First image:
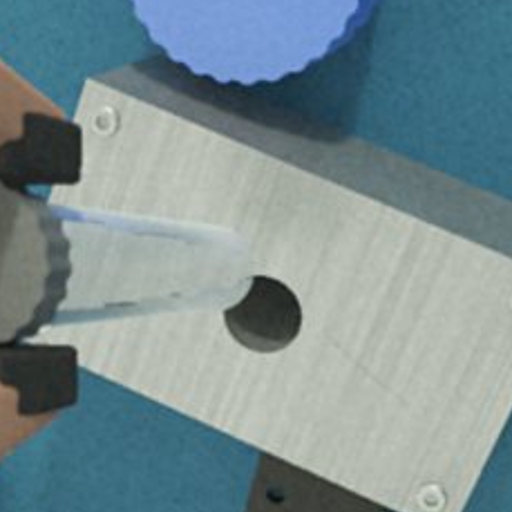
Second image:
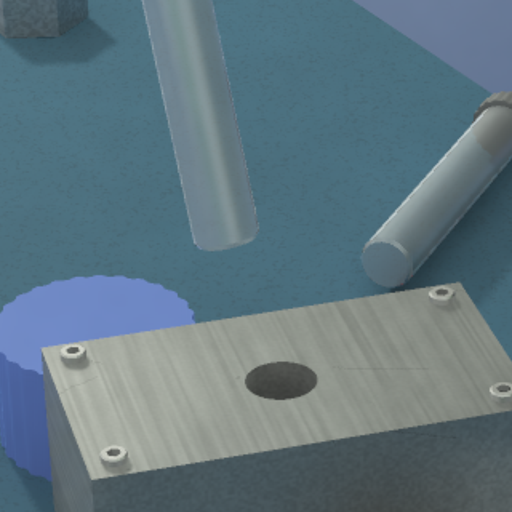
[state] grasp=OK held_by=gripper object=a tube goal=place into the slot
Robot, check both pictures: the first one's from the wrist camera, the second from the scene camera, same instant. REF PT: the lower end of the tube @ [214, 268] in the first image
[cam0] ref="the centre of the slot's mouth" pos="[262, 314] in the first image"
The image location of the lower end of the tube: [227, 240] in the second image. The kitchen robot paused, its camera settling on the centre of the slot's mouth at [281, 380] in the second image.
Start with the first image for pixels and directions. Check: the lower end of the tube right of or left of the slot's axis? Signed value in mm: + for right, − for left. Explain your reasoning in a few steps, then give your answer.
Leading end at [214, 268], slot at [262, 314]
Gap along the axis ≈ 24.8 mm
Pushed straight in, it lands at [255, 229]
Its miss has a component of 7.8 px left
Scale that way ≈ 5.71 px/mm
Offset = 7.8 / 5.71 = 1.4 mm
Final answer: -1.4
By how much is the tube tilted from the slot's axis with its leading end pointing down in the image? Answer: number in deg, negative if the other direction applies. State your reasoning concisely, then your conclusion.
Leading end at [214, 268]
50 mm back along its center line: [89, 265]
If it were straight, that would be at [94, 383]
The difference has a component of 112.1 px up in the image
At about 8.37 px/mm, that's 112.1 / 8.37 = 13.4 mm
Its back end leans asin(13.4 / 50) = 16° that way, so its leading end points down in the image
Final answer: +16
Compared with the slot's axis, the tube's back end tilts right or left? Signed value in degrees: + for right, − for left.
-1
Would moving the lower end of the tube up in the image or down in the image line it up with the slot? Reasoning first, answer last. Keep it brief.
Leading end at [214, 268], slot at [262, 314]
Gap along the axis ≈ 24.8 mm
Pushed straight in, it lands at [255, 229]
Its miss has a component of 84.3 px up in the image
Scale that way ≈ 5.64 px/mm
Offset = 84.3 / 5.64 = 14.9 mm
Final answer: Down
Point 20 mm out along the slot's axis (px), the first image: [231, 352]
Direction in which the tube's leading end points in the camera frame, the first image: [0.27, -0.02, 0.96]
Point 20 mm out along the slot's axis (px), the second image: [278, 290]
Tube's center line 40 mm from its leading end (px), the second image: [185, 39]
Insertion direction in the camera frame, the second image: [0.04, 0.84, 0.55]
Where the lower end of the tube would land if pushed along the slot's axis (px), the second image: [232, 351]
